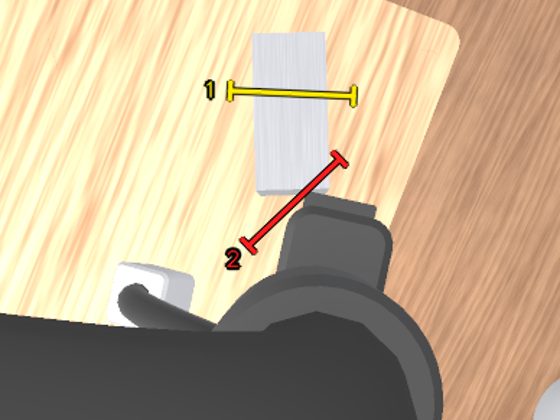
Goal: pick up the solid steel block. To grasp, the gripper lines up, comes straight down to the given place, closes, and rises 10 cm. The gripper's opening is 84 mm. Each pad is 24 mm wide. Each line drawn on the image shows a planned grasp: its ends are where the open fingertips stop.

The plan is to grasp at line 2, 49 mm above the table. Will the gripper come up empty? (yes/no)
yes
